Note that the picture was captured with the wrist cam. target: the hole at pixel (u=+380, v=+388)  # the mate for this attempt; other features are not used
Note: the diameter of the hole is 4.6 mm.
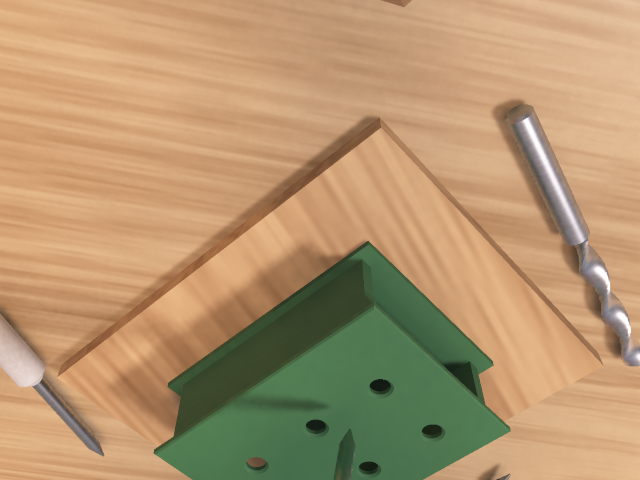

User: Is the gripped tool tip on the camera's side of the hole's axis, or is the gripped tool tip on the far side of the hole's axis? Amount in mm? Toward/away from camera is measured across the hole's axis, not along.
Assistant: 4.4 mm to the far side

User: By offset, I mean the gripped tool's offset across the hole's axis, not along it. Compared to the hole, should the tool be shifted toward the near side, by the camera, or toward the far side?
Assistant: Toward the near side, 4.4 mm.

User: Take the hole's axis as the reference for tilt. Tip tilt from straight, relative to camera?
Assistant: 7° away from the camera.

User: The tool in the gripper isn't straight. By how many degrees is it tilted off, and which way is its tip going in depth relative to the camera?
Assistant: 7°, tip away from the camera

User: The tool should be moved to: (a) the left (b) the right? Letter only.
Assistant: b

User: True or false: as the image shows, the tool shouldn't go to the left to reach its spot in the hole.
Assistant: True

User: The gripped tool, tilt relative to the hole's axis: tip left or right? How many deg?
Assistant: 7 degrees right

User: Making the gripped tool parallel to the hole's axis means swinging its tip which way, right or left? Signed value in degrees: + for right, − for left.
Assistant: -7

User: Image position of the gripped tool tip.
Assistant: (349, 429)

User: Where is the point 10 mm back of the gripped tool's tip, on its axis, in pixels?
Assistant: (344, 463)

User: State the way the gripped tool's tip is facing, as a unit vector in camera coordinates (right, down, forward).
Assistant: [0.14, -0.46, 0.87]

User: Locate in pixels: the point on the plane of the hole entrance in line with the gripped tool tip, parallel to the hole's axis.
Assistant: (348, 405)

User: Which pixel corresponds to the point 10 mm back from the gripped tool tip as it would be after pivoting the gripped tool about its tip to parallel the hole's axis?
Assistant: (351, 468)
